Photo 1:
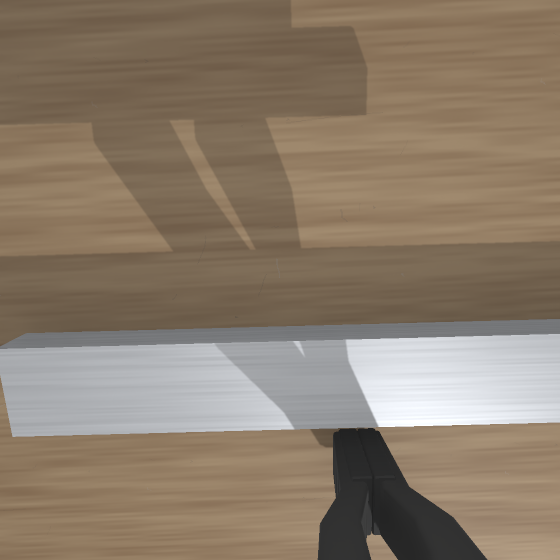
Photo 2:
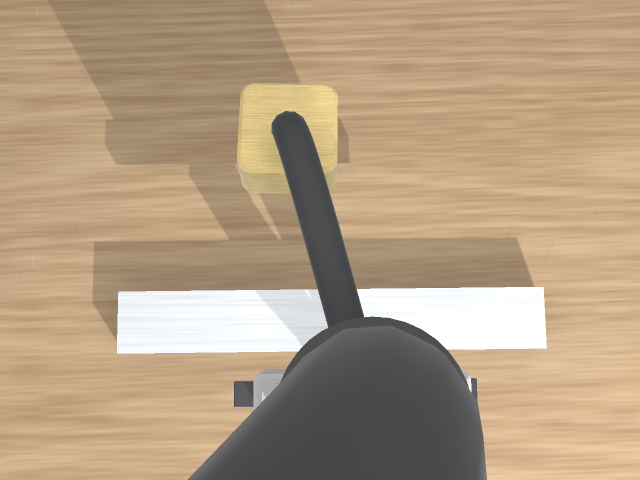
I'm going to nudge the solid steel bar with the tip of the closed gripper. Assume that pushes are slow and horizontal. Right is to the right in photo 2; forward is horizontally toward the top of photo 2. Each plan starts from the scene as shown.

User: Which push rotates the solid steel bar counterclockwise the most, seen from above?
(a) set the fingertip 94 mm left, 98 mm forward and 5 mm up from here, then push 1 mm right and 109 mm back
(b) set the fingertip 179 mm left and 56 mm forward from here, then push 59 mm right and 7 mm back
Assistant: (a)

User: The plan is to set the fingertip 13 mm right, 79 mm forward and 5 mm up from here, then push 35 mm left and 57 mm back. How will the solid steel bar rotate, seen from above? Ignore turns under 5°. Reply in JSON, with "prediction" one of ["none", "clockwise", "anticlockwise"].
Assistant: {"prediction": "none"}

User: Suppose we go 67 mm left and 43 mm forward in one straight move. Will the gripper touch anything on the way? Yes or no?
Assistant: Yes

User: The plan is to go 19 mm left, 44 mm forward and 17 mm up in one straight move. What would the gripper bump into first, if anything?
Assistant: The solid steel bar
